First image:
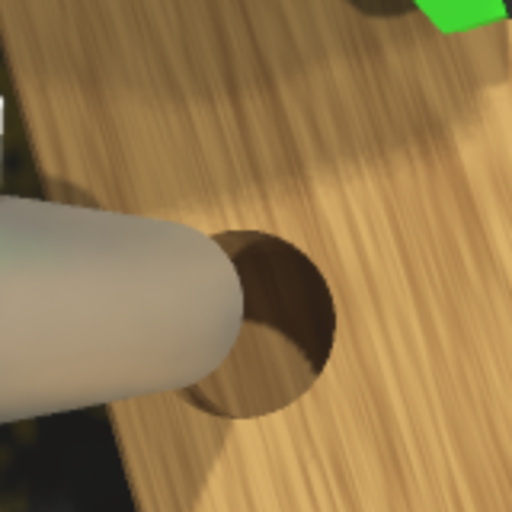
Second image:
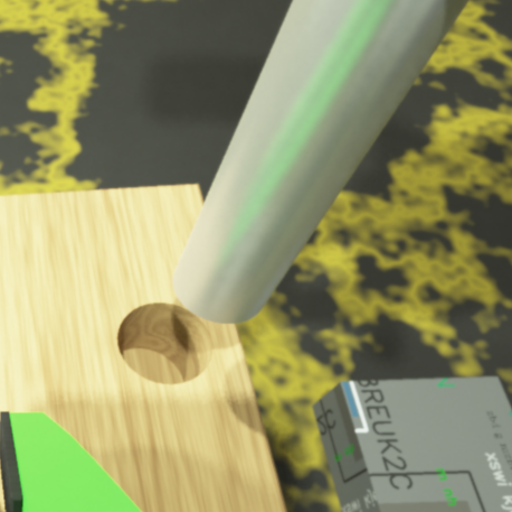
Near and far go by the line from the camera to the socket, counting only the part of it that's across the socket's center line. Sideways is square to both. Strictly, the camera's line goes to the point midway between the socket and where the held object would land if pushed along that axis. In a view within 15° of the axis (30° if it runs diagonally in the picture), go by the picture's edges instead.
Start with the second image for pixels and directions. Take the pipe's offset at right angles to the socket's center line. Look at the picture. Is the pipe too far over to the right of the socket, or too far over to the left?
right

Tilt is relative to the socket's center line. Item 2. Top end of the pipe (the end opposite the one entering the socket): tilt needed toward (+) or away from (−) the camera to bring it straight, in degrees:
5°
